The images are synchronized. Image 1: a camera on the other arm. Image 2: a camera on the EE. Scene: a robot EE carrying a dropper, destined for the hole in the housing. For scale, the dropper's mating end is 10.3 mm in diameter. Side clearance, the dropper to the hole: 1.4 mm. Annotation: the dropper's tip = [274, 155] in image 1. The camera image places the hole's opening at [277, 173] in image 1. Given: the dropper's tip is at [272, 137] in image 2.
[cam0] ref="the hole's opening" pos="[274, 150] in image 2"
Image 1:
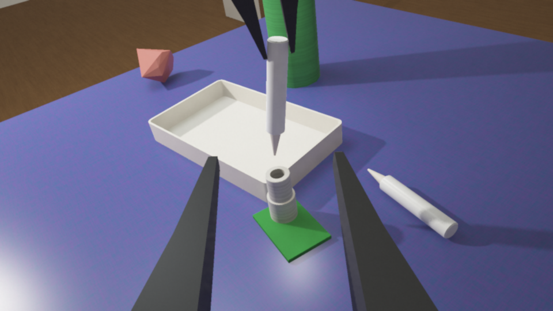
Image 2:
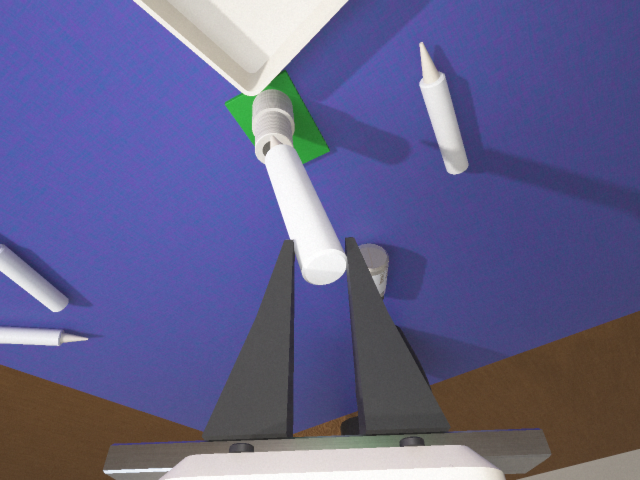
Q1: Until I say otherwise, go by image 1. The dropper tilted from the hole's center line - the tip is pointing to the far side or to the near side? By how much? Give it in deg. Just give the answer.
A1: 5 deg to the near side
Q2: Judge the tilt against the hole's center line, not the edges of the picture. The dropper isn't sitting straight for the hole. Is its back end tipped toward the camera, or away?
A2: Away
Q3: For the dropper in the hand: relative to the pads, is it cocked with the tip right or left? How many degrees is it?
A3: 14 deg left
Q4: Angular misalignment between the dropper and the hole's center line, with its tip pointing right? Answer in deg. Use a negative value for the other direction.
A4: -9
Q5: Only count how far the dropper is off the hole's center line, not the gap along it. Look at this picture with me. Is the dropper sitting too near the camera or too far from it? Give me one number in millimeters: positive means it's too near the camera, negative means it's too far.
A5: -14.1 mm
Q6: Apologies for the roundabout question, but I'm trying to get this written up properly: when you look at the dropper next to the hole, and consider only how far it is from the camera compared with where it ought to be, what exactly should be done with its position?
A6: Move it closer to the camera
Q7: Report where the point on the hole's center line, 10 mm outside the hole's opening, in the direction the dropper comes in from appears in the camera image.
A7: [275, 164]
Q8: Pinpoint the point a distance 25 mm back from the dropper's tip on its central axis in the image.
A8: [275, 129]
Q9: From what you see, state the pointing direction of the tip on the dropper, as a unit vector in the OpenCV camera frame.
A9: [-0.03, 0.85, 0.53]
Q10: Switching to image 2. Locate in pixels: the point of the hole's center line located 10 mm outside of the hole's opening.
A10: [274, 160]
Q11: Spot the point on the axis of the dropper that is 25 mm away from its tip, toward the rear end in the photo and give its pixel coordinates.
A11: [281, 160]
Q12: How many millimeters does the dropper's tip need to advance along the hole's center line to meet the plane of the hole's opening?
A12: 9.4 mm
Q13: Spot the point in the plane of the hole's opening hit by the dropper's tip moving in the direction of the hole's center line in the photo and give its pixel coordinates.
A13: [272, 127]
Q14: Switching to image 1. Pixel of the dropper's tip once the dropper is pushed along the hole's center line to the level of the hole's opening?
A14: [276, 163]
